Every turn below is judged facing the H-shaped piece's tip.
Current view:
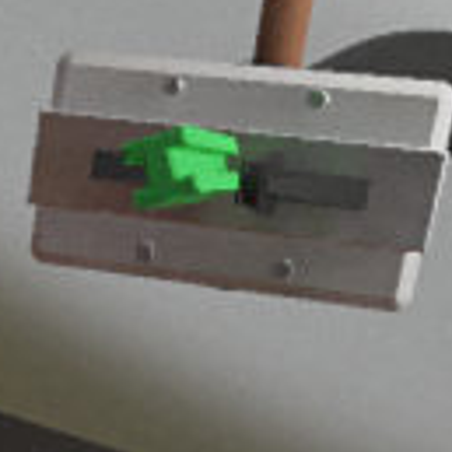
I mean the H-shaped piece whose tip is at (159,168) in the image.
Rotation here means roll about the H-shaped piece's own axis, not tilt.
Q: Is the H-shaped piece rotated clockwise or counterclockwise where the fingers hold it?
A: counterclockwise

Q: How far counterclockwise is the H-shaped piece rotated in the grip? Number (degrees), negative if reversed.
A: 23
